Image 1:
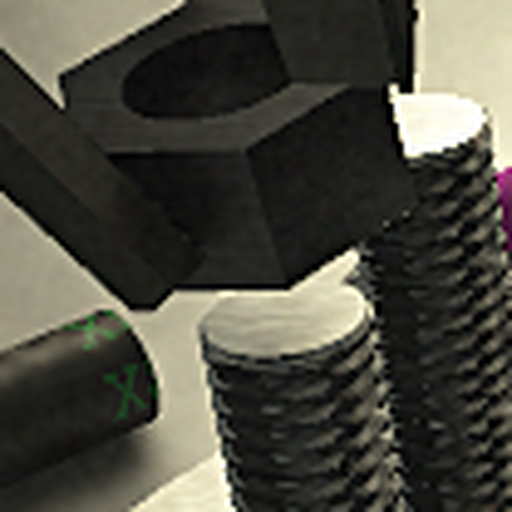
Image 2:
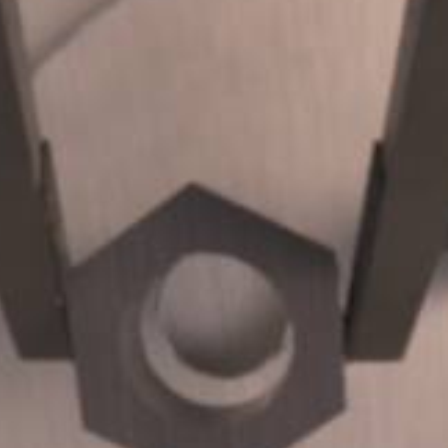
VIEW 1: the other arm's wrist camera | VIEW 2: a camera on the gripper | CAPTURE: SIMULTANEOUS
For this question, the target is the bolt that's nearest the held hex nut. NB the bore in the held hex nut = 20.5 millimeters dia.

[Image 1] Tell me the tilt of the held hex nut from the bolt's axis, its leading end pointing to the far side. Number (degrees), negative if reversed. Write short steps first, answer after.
Leading end at (259, 209)
10 mm back along its center line: (234, 129)
If it were straight, that would be at (244, 124)
The difference has a component of 2.3 px to the near side
At about 3.86 px/mm, that's 2.3 / 3.86 = 0.6 mm
Its tail end leans asin(0.6 / 10) = 3° that way, so its leading end points to the far side
=> +3

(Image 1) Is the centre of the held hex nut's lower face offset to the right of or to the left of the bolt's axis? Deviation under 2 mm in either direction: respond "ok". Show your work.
Leading end at (259, 209), bolt at (285, 315)
Gap along the axis ≈ 13.6 mm
Pushed straight on, it lands at (279, 320)
Its miss has a component of 6.7 px left
Scale that way ≈ 9.14 px/mm
Offset = 6.7 / 9.14 = 0.7 mm
=> ok

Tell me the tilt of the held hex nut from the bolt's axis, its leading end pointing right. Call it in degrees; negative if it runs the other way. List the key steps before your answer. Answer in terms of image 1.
Leading end at (259, 209)
10 mm back along its center line: (234, 129)
If it were straight, that would be at (244, 124)
The difference has a component of 10.1 px left
At about 9.58 px/mm, that's 10.1 / 9.58 = 1.1 mm
Its tail end leans asin(1.1 / 10) = 6° that way, so its leading end points right
=> +6

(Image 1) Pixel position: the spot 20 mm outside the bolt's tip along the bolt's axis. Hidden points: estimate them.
(255, 151)

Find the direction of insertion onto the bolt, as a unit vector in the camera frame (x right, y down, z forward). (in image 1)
[0.07, 0.83, 0.55]

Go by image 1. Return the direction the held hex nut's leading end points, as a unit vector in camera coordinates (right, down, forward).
[0.16, 0.78, 0.61]

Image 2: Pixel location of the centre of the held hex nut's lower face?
(219, 327)

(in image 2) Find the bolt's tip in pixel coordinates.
(225, 312)

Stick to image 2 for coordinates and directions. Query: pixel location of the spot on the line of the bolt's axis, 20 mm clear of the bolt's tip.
(228, 337)

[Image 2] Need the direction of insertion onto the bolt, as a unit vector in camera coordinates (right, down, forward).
[-0.01, -0.34, 0.94]

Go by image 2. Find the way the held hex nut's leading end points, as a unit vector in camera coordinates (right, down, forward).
[0.09, -0.29, 0.95]

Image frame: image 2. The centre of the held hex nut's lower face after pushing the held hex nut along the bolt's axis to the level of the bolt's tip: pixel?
(217, 311)
